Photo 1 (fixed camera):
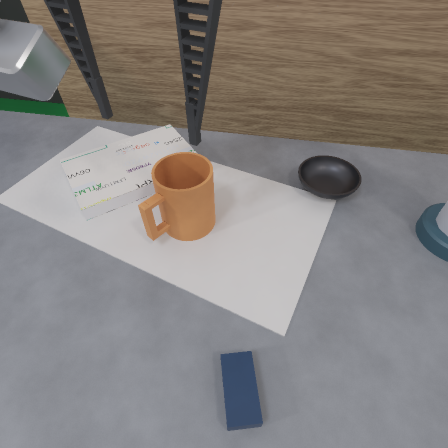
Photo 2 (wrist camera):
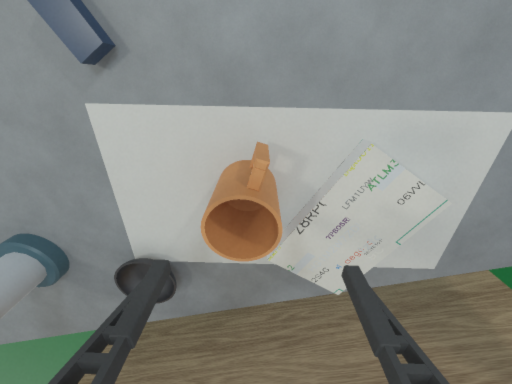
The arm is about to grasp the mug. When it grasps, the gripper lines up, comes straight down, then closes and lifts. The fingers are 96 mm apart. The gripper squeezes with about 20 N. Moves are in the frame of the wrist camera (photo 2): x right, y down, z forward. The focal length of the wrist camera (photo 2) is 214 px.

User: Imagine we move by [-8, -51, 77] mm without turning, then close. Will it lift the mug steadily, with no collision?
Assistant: Yes.
